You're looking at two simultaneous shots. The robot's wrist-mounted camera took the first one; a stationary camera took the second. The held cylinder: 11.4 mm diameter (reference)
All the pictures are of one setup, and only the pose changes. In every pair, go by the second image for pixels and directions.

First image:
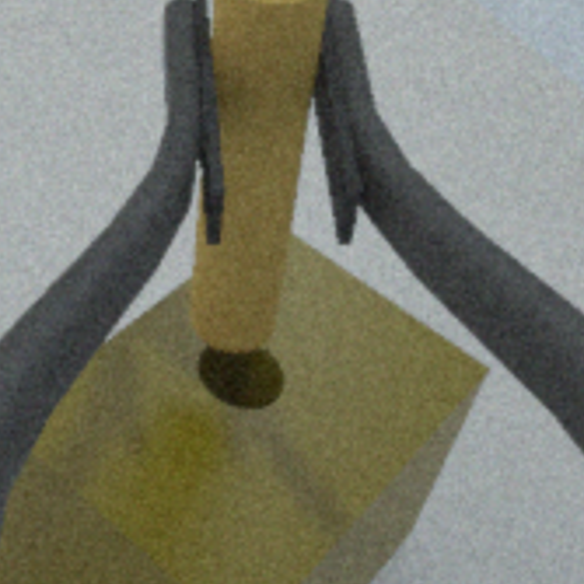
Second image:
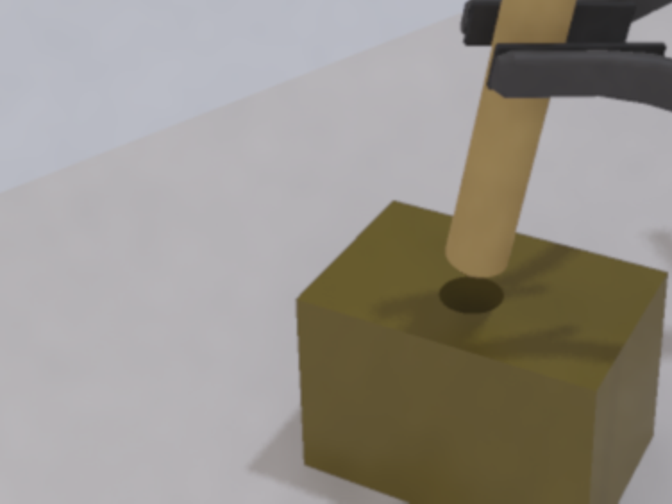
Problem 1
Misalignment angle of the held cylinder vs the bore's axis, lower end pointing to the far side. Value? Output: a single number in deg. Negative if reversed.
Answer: +6

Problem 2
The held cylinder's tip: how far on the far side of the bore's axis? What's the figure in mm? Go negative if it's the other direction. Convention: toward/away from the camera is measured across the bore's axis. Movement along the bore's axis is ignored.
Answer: -3.1
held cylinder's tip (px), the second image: [475, 262]
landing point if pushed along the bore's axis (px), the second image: [474, 304]
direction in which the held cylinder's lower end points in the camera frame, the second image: [-0.15, 0.83, 0.54]

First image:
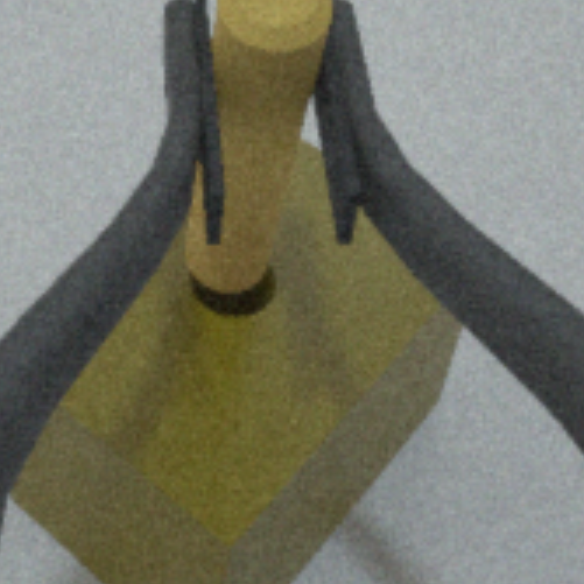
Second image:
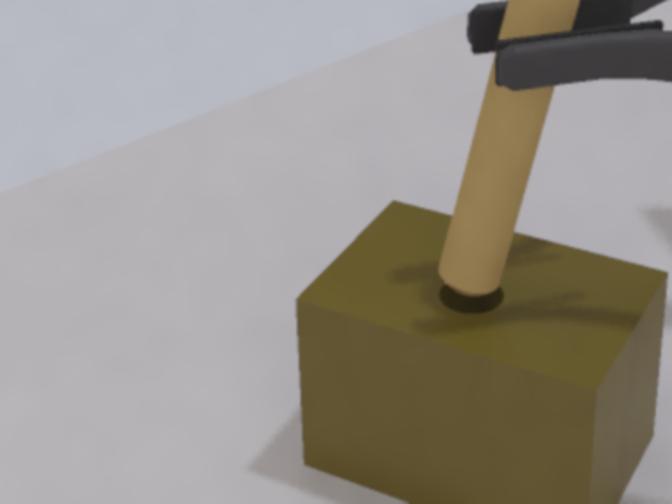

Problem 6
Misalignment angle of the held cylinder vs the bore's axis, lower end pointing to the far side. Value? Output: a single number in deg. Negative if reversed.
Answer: -4

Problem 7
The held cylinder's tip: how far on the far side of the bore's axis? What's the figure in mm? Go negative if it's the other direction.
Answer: -1.4
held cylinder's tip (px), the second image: [466, 283]
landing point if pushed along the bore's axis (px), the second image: [466, 299]
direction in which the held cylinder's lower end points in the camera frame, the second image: [-0.21, 0.90, 0.38]
